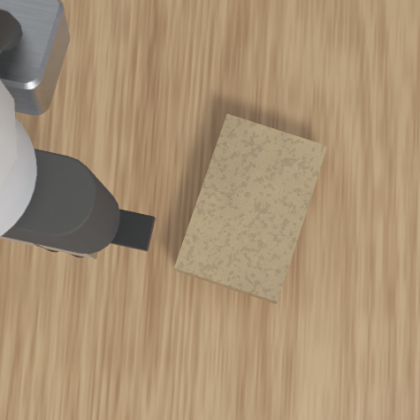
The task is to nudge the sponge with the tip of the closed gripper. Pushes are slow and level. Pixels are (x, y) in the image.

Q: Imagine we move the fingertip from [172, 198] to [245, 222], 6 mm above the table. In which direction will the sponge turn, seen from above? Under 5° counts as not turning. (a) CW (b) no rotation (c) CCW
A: c
